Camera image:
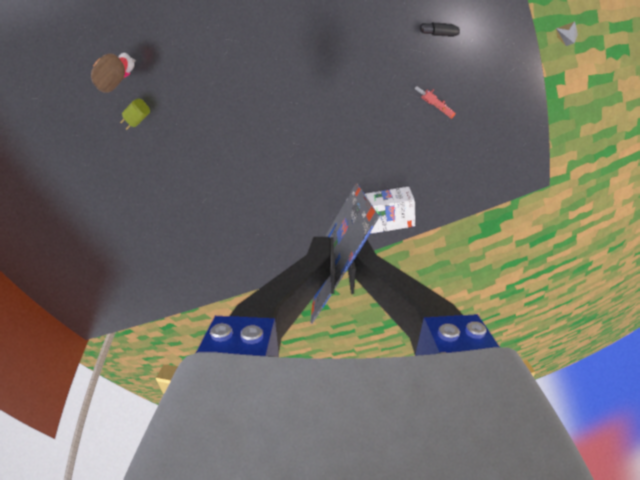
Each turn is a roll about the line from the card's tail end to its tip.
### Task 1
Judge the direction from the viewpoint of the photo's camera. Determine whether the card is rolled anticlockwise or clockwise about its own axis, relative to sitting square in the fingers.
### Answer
clockwise
